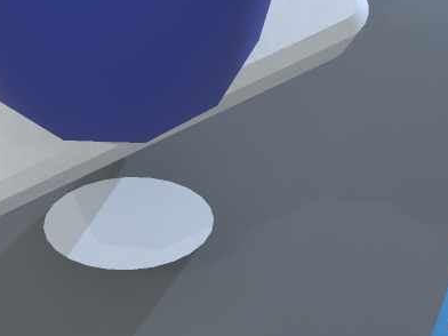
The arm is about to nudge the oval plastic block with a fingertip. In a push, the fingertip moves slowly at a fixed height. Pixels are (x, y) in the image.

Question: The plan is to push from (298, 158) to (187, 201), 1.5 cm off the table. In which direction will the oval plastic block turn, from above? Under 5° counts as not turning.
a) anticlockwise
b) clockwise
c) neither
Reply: c
